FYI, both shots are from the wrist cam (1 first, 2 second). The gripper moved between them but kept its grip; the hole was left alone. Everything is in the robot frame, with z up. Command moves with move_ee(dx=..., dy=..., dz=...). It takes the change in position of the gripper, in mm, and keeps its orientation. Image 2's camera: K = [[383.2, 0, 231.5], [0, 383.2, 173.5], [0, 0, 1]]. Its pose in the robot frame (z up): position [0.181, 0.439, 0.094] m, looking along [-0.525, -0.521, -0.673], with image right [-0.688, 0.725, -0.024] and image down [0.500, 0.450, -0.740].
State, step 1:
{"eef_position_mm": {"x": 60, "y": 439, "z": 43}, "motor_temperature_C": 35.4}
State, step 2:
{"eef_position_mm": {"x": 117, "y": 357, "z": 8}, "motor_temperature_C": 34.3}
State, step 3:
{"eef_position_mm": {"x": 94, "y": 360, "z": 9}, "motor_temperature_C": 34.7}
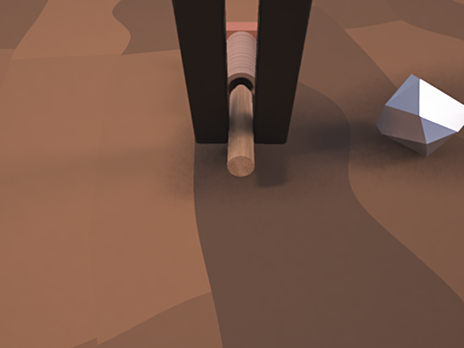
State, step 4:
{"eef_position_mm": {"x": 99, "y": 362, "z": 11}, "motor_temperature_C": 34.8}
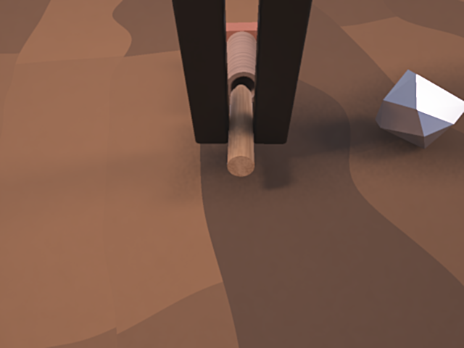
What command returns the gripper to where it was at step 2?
move_ee(dx=18, dy=-5, dz=-3)

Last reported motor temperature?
34.8 C

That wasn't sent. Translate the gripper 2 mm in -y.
move_ee(dx=0, dy=-2, dz=0)
